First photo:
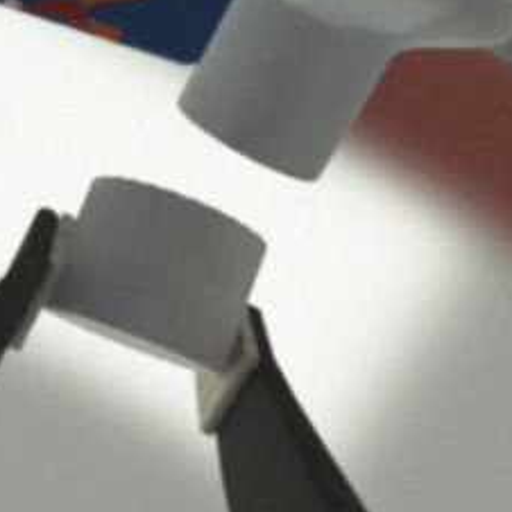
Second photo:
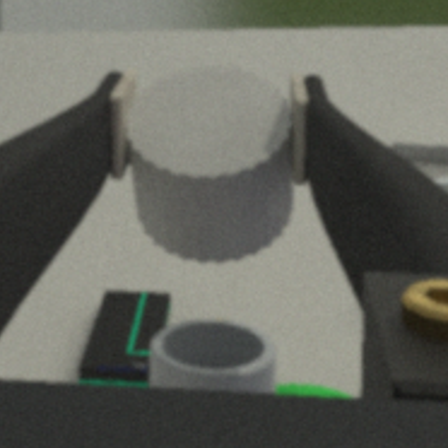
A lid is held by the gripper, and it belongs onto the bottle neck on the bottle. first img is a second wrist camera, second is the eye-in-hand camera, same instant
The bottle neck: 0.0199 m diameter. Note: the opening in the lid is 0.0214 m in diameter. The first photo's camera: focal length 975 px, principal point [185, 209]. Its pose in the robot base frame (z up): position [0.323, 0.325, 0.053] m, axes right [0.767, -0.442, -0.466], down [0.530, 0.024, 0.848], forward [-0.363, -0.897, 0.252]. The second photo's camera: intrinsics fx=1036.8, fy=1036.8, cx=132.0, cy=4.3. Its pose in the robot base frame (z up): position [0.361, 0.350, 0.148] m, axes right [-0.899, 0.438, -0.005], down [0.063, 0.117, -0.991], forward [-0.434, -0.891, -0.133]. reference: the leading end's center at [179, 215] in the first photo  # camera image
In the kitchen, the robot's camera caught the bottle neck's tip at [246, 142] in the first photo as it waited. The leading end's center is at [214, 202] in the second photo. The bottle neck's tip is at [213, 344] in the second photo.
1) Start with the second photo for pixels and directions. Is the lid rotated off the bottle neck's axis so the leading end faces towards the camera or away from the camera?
Away
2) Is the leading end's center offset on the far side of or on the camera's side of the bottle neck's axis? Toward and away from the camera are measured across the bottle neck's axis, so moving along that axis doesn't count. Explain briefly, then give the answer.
The second photo: leading end at [214, 202], bottle neck at [213, 344]
The first photo: leading end at [179, 215], bottle neck at [246, 142]
Let g be the gap along the axis, d the offset away from the second photo's camera, and s the offset to the right in the second photo
s ≈ 0.1 mm
In the second photo it looks 23.6 mm out along the axis: 0.9 g + 0.43 d = 23.6
In the first photo it looks 13.9 mm out along the axis: 0.99 g - 0.16 d + 0.03 s = 13.9
Solving: g = 17.1 mm, d = 19.1 mm
Answer: Far side
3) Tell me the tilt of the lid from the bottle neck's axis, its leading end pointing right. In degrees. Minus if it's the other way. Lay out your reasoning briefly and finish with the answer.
Leading end at [214, 202]
10 mm back along its center line: [211, 160]
If it were straight, that would be at [214, 146]
The difference has a component of 3.4 px left
At about 5.86 px/mm, that's 3.4 / 5.86 = 0.6 mm
Its rear end leans asin(0.6 / 10) = 3° that way, so its leading end points right
Answer: 3
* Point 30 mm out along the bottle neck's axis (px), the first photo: [134, 341]
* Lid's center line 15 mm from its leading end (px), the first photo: [141, 311]
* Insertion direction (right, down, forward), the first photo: [0.47, -0.85, -0.25]
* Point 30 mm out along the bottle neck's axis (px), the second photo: [214, 161]
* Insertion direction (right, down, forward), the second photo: [0.01, 0.99, 0.13]
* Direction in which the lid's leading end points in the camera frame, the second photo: [0.10, 0.81, 0.57]
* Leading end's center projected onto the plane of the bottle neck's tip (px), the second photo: [214, 296]
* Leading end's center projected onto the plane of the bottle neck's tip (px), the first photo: [236, 112]
